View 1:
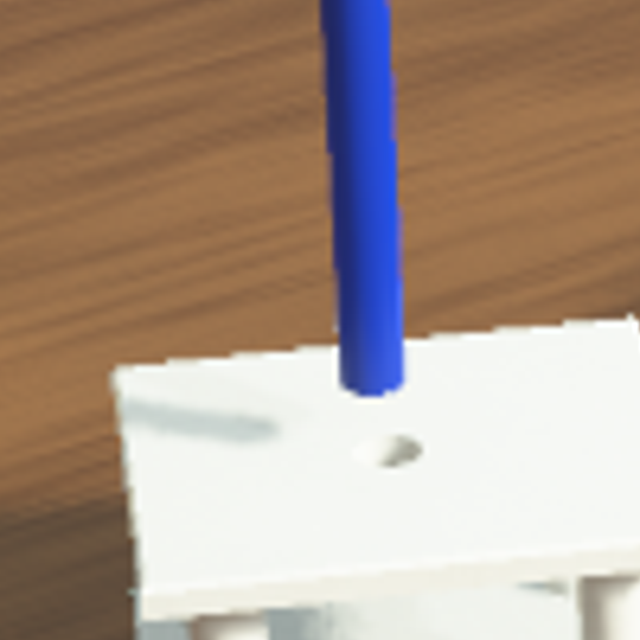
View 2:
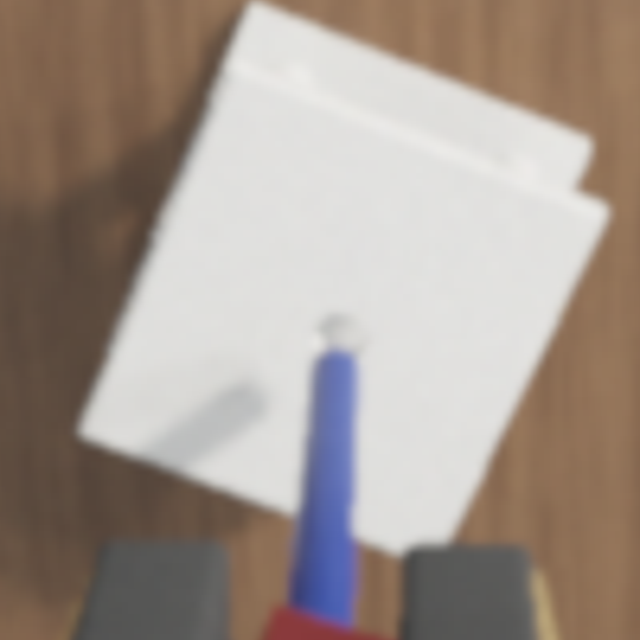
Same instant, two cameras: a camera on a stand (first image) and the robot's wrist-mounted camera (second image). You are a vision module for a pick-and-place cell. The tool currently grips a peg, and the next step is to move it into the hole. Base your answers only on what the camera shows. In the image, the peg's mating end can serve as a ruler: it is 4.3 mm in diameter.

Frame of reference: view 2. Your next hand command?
Move the peg 0.7 mm closer to the camera. Then slide it straight in.
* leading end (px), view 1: (373, 381)
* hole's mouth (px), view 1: (388, 451)
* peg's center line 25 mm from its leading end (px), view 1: (355, 23)
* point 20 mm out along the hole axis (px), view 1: (369, 169)
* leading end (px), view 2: (335, 371)
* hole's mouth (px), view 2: (340, 337)
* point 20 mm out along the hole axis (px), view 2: (328, 450)
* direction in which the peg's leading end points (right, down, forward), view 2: [-0.03, -0.31, 0.95]
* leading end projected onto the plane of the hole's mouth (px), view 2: (337, 344)
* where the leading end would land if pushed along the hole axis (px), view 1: (378, 452)
